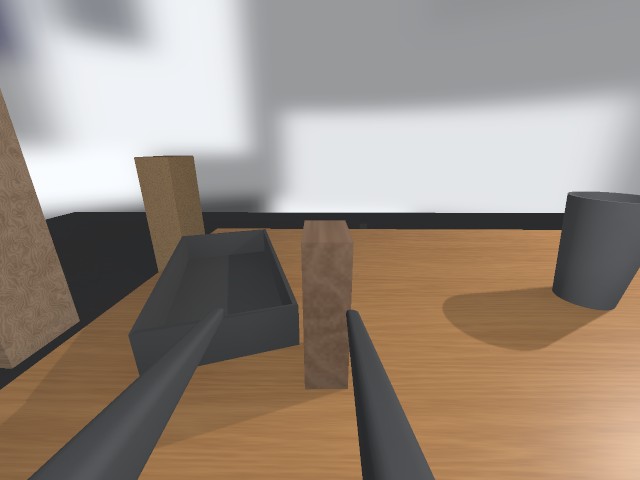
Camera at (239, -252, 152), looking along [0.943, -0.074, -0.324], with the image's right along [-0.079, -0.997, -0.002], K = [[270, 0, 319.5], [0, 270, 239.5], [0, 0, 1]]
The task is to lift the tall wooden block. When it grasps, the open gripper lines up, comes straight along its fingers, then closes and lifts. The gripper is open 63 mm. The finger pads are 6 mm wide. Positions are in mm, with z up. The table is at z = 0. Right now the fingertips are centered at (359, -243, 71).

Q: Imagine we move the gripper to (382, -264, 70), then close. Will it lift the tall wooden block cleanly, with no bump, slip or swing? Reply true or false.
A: true
